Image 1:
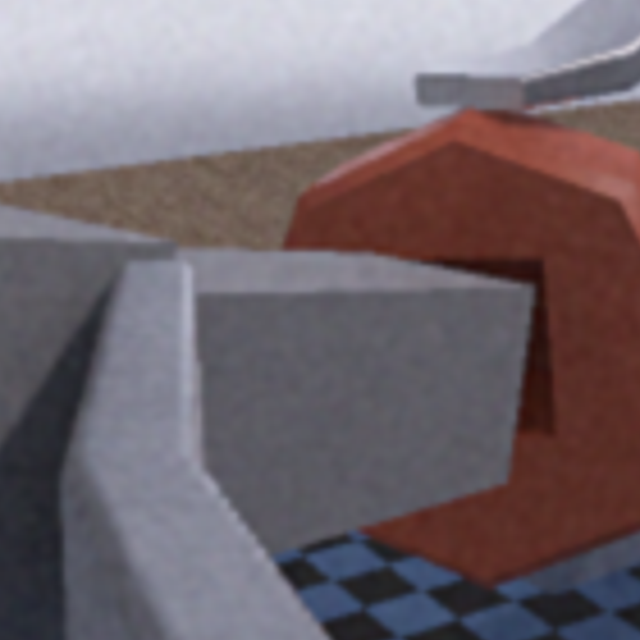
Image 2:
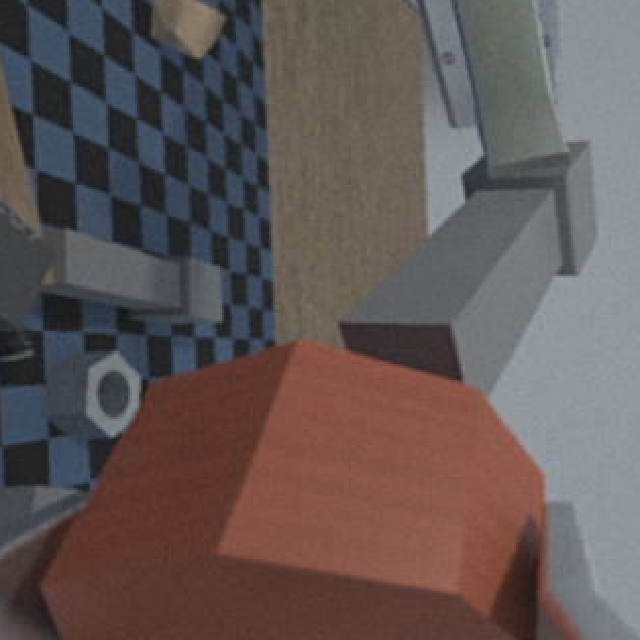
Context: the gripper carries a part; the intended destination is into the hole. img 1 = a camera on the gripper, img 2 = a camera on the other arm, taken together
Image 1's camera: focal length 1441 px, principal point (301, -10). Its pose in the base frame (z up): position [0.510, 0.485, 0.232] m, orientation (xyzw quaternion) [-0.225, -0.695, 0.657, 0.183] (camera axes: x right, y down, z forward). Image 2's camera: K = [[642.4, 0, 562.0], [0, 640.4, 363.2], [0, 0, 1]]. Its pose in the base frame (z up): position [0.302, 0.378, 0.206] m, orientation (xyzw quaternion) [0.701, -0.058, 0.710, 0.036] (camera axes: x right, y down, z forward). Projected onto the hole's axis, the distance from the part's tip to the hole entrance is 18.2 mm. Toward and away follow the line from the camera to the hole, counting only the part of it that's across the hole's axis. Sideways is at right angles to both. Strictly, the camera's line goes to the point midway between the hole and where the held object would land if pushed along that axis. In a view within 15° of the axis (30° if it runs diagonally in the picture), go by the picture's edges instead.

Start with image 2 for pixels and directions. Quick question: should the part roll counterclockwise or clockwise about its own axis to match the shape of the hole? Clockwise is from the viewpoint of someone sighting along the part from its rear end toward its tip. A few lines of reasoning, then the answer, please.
Across its tip, its midline runs from (354, 373) to (462, 377)
Matched to the hole, that would run from (352, 365) to (463, 386)
So it's rolled about 10° clockwise
=> counterclockwise
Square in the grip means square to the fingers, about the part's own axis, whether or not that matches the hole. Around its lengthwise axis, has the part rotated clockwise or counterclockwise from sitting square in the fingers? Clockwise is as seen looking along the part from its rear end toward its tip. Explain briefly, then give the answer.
Across its tip, its midline runs from (354, 373) to (462, 377)
Square in the fingers, that would run from (352, 364) to (463, 386)
So it's rolled about 10° clockwise
=> clockwise
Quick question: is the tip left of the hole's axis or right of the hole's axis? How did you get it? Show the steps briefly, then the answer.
Tip at (407, 375), hole at (366, 464)
Gap along the axis ≈ 18.2 mm
Pushed straight in, it lands at (388, 465)
Its miss has a component of 20.9 px right
Scale that way ≈ 6.61 px/mm
Offset = 20.9 / 6.61 = 3.2 mm
=> right
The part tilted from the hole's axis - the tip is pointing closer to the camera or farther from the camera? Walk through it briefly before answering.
Tip at (407, 375)
50 mm back along its center line: (494, 261)
If it were straight, that would be at (444, 205)
The difference has a component of 32.2 px farther from the camera
At about 3.41 px/mm, that's 32.2 / 3.41 = 9.4 mm
Its rear end leans asin(9.4 / 50) = 11° that way, so its tip points closer to the camera
=> closer
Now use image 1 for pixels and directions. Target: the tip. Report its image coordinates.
(434, 363)
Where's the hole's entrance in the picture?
(460, 347)
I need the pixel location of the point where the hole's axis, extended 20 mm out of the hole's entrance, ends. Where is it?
(433, 397)
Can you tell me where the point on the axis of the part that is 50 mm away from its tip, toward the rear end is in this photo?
(169, 394)
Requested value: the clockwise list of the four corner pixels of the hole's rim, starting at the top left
(367, 260), (543, 257), (556, 436), (380, 434)
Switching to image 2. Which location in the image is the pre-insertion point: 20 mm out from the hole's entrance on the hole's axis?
(390, 367)
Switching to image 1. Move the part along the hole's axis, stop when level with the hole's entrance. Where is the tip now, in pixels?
(458, 320)
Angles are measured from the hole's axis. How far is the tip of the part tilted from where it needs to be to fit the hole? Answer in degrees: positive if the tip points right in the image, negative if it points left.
+20°
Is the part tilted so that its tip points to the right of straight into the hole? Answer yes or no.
yes
